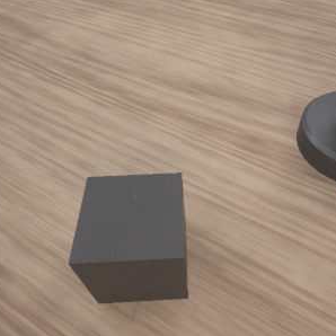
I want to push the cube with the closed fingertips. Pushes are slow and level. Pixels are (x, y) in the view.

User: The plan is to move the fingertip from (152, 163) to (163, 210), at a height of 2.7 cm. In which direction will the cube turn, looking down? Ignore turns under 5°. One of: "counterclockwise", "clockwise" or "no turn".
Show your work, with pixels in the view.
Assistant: In the view, it goes mostly down.
The center of mass is at (139, 239).
The push's line passes right of the center of mass.
Pushing down, right of the center of mass, turns it clockwise.
Answer: clockwise
